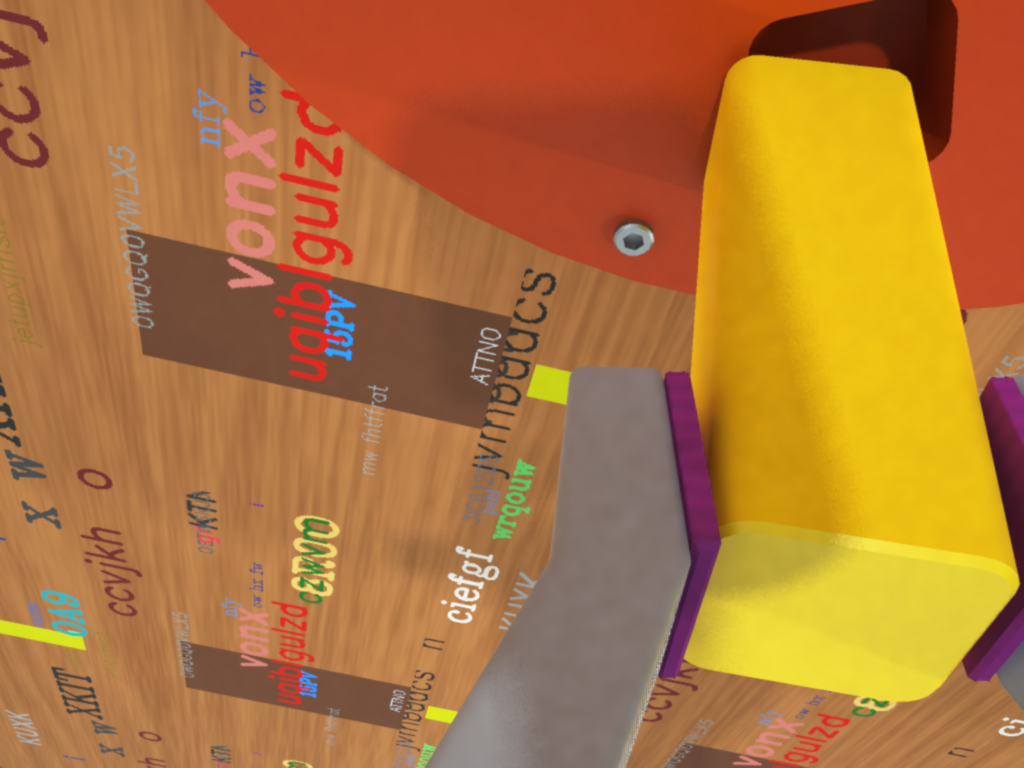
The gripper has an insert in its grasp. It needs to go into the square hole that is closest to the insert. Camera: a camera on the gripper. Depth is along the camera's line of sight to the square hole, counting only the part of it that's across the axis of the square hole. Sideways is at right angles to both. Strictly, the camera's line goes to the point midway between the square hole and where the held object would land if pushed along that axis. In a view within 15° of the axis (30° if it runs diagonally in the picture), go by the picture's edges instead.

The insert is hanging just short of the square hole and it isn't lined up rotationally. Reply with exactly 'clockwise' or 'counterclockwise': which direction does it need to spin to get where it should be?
counterclockwise
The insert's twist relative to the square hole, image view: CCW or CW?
CW
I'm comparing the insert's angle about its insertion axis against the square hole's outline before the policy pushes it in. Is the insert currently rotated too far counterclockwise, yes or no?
No.
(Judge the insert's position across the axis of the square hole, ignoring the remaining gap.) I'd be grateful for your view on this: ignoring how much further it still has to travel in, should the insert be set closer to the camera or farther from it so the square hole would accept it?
closer
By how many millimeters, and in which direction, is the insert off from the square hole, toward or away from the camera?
2.7 mm away from the camera
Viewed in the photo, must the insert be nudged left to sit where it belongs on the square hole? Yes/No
No
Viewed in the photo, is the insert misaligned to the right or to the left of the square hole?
Left
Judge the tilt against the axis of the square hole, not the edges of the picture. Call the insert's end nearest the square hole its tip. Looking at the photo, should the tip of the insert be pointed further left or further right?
It should be pointed further left.
